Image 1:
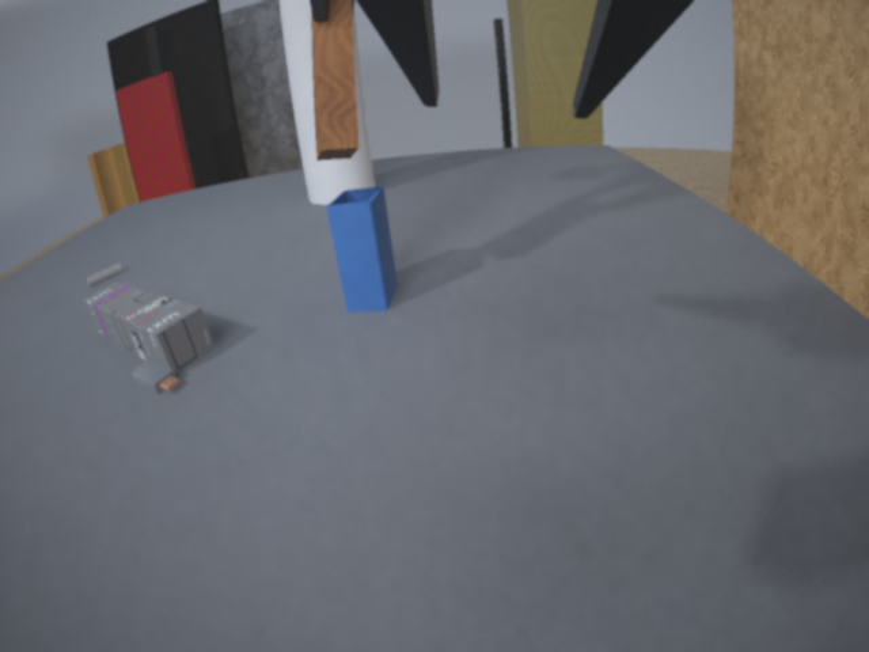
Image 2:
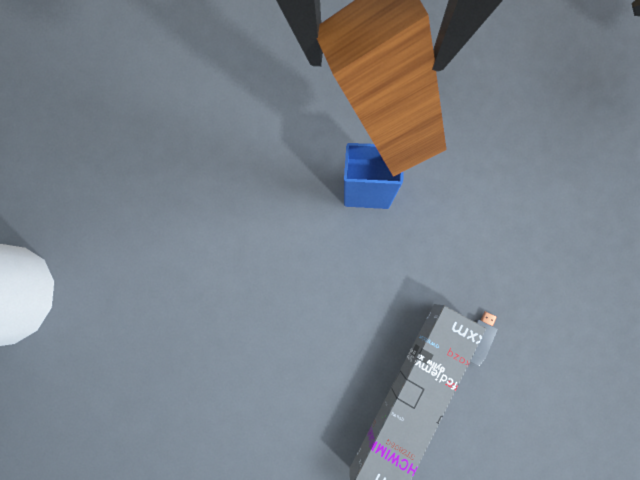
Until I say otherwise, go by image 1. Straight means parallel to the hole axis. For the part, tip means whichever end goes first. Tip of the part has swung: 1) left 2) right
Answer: 1
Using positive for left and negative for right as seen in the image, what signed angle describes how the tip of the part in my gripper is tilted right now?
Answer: 5°
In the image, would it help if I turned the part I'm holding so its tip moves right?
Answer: Yes
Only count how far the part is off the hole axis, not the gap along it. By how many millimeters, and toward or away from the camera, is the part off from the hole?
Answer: 15.1 mm toward the camera.
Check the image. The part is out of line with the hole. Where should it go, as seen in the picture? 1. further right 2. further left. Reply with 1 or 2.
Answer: 1
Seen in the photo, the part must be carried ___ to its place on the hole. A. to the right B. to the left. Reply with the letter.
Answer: A
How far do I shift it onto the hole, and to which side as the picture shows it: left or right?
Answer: 6.2 mm to the right
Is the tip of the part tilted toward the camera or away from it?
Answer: toward
